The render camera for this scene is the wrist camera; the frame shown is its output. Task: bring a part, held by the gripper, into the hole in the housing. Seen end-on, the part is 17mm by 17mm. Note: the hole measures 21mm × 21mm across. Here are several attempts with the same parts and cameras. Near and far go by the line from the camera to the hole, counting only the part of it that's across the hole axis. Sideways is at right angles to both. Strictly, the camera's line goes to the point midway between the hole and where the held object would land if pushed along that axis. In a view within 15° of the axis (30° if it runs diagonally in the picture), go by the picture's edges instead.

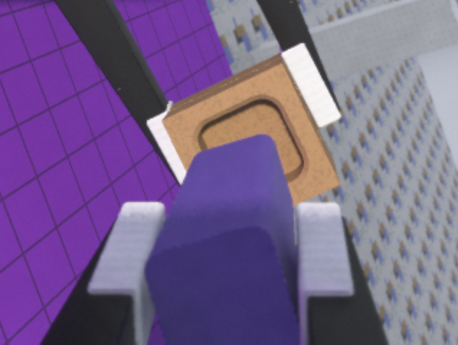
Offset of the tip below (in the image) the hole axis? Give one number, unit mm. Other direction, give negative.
-0.8

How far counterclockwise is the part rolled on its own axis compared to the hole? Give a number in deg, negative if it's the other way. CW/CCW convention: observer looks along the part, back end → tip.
-8.8

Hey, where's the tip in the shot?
(242, 184)

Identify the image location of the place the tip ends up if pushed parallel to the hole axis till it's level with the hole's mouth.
(248, 149)

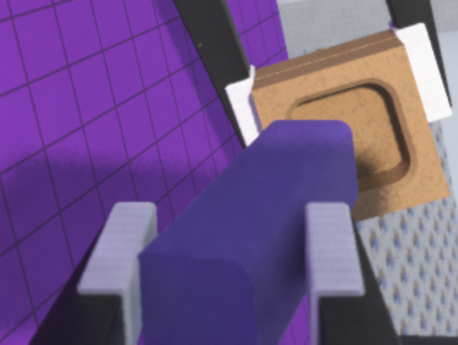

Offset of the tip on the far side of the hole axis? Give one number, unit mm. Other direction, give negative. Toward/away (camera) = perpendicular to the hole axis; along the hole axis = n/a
1.2

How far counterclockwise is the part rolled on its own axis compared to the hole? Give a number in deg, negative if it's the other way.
-11.5

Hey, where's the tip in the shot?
(312, 162)

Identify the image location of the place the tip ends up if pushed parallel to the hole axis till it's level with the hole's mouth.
(312, 155)

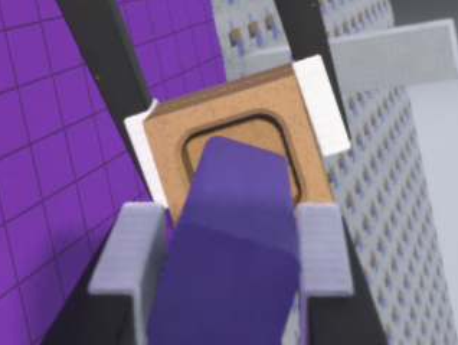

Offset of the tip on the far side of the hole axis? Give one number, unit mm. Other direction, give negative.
2.1

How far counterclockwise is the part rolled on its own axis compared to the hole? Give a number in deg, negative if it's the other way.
-34.1

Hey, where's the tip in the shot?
(237, 185)

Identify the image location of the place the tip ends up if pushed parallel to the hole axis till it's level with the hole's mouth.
(237, 185)

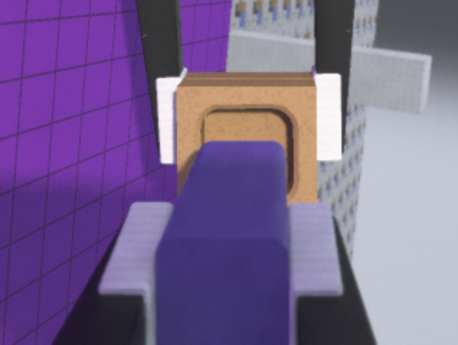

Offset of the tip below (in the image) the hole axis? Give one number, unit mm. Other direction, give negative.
0.0

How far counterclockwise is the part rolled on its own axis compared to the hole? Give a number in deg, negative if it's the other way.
0.0

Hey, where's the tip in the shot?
(242, 183)

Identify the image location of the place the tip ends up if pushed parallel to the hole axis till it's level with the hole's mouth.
(246, 156)

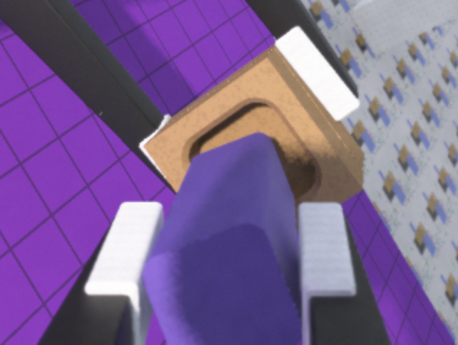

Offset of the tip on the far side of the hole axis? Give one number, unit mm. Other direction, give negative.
3.3

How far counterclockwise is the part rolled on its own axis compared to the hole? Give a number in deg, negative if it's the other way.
-14.9

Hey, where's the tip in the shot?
(242, 183)

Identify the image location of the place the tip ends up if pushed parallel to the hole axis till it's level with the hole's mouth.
(243, 181)

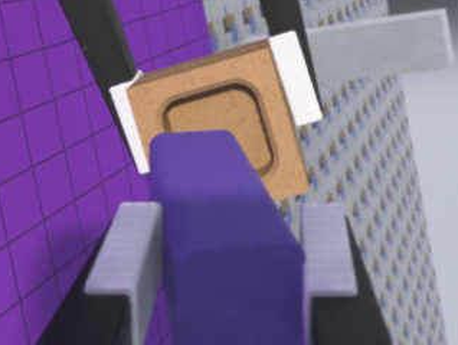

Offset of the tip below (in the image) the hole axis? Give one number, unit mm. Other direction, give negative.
3.9

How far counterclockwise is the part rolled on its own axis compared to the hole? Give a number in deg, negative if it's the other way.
-15.8

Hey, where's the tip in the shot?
(193, 173)

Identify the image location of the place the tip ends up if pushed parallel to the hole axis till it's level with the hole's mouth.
(199, 158)

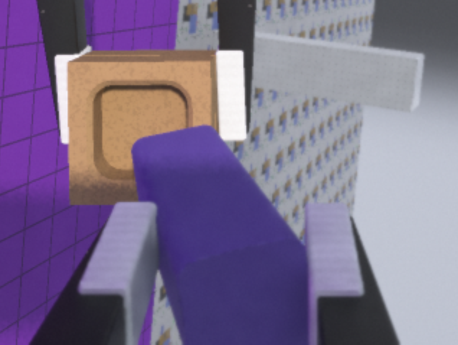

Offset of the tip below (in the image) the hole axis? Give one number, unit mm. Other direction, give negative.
3.7

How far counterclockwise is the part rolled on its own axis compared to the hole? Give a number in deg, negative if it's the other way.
7.3

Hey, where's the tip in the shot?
(179, 172)

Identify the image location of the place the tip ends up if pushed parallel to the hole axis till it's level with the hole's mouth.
(189, 150)

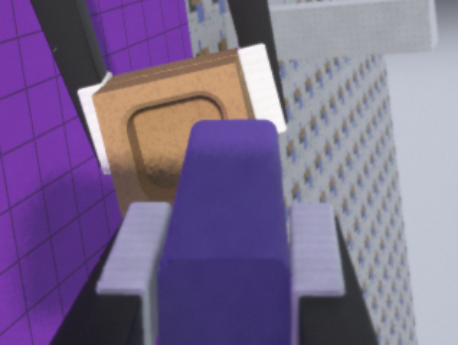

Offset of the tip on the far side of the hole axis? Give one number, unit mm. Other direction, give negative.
-5.1

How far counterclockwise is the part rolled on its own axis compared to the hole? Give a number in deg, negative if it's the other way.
-12.6

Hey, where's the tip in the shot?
(234, 160)

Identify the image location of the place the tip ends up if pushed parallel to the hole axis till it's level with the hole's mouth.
(237, 143)
